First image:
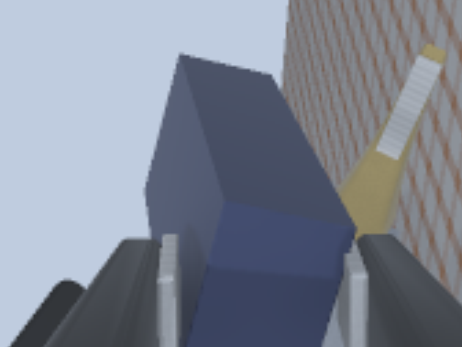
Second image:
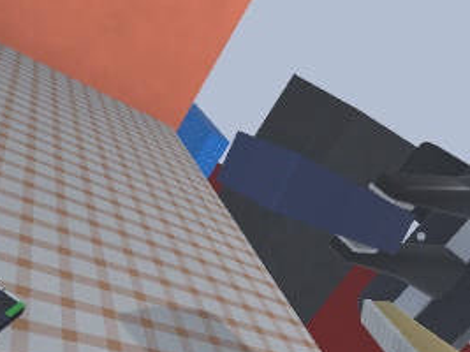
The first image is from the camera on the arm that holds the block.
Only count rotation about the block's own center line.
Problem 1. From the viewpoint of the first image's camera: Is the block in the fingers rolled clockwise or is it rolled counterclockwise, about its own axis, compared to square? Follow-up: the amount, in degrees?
clockwise, 15°

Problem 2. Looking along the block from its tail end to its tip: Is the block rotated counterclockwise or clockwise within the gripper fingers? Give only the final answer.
clockwise

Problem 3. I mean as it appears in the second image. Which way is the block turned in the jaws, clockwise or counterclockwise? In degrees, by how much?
counterclockwise, 15°

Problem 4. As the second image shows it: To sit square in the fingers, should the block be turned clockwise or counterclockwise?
clockwise
